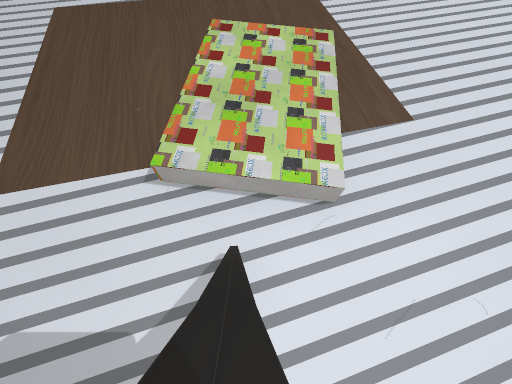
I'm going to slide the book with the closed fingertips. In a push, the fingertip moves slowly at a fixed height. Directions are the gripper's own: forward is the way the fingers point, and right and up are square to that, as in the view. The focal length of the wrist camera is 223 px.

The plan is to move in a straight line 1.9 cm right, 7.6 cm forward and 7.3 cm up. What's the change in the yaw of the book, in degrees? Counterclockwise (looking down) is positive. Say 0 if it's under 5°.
0

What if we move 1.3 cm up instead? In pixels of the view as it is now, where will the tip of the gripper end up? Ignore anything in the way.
[233, 233]

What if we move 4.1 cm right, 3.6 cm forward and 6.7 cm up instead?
[293, 141]
